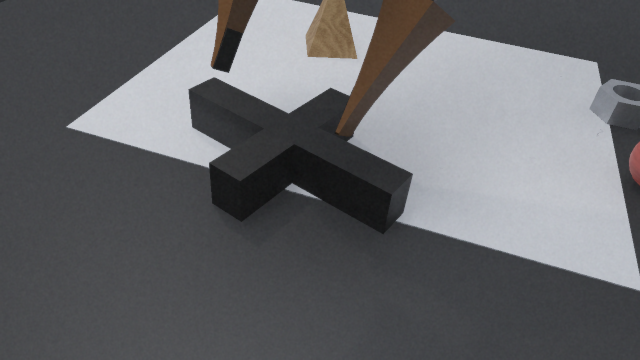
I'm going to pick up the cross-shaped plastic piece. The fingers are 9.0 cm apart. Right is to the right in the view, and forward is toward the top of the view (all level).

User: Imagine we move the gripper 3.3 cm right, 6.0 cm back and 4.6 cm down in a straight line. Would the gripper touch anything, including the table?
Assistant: Yes
